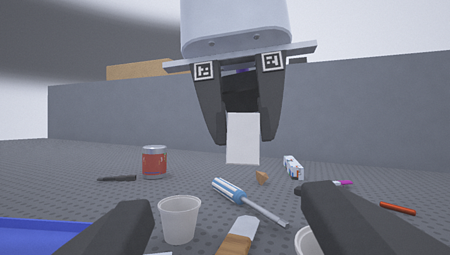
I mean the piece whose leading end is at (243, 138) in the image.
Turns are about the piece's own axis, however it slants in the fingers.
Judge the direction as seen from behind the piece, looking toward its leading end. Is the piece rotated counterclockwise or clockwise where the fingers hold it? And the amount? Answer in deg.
counterclockwise, 7°
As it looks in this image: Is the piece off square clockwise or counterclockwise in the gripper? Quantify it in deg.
clockwise, 7°
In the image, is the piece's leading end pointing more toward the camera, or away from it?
toward
